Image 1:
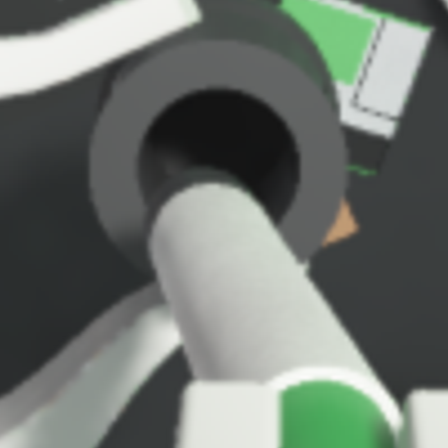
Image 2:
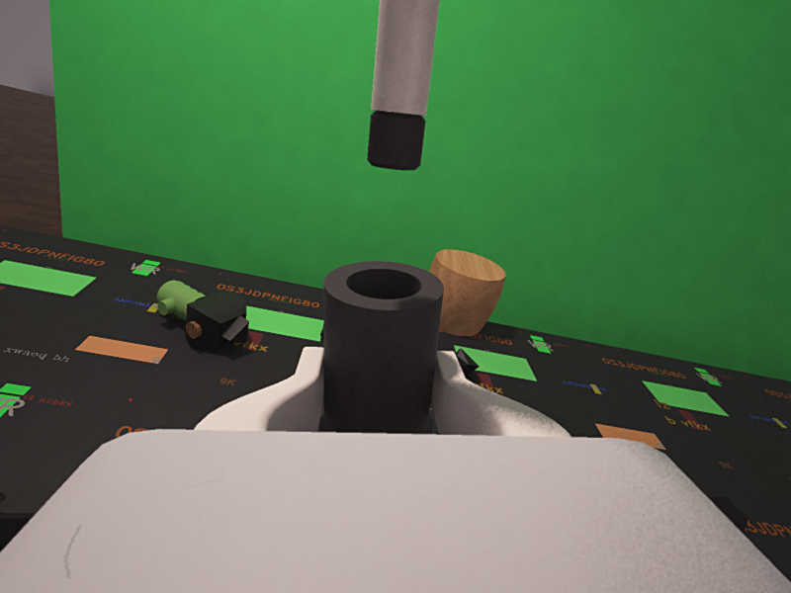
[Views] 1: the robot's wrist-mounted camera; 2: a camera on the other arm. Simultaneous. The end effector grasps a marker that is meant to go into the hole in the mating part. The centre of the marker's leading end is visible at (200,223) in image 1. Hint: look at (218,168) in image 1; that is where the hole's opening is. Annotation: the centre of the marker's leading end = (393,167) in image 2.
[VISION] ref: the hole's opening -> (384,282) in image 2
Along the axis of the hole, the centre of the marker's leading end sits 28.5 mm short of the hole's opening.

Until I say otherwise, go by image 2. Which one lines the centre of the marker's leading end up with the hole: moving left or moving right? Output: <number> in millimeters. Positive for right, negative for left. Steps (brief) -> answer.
Leading end at (393,167), hole at (384,282)
Gap along the axis ≈ 28.5 mm
Pushed straight in, it lands at (386,286)
Its miss has a component of 2.4 px right
Scale that way ≈ 4.09 px/mm
Offset = 2.4 / 4.09 = 0.6 mm
Answer: -0.6
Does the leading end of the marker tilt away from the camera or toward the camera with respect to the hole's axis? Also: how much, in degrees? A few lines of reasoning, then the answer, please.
If it were straight, the marker would be seen about 79° from end-on
It's seen about 85° from end-on
Its tail end leans 85 - 79 = 6° away from the camera, so its leading end points toward the camera
Answer: 6° toward
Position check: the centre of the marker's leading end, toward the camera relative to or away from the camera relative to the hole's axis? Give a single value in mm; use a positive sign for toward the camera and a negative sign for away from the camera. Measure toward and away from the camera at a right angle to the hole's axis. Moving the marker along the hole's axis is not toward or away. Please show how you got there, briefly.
Leading end at (393,167), hole at (384,282)
Gap along the axis ≈ 28.5 mm
Pushed straight in, it lands at (386,286)
Its miss has a component of 3.6 px toward the camera
Scale that way ≈ 1.66 px/mm
Offset = 3.6 / 1.66 = 2.2 mm
Answer: 2.2
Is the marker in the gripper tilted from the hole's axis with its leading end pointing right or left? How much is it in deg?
2° left
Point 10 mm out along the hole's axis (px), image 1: (218,182)
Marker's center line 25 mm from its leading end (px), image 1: (225,272)
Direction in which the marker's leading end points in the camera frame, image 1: [-0.16, -0.16, 0.97]
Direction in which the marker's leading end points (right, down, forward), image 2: [-0.10, 0.93, 0.34]
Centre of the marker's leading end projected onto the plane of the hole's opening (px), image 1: (202,180)
